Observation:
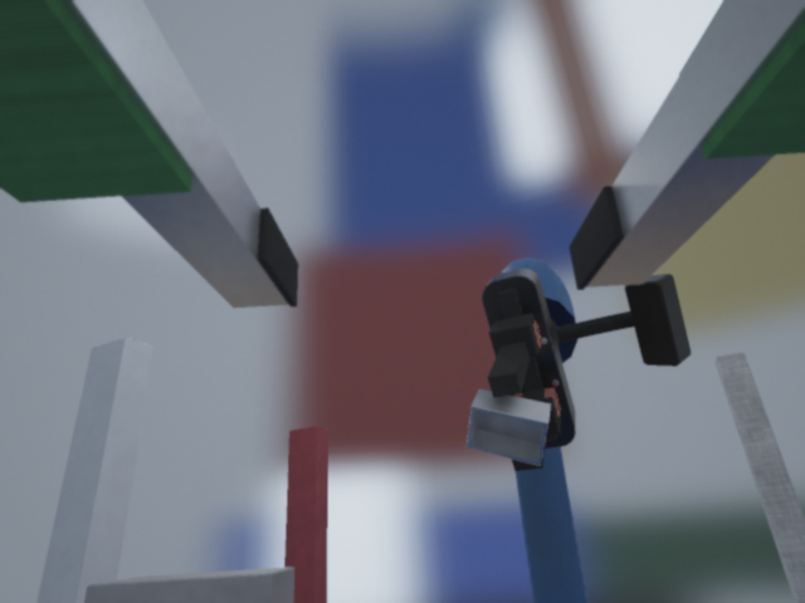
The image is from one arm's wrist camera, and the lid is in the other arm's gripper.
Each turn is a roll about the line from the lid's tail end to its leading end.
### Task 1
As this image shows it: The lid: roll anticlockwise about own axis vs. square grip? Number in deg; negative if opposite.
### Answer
-23
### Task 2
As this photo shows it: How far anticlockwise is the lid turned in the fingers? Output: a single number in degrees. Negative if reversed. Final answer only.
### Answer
-23
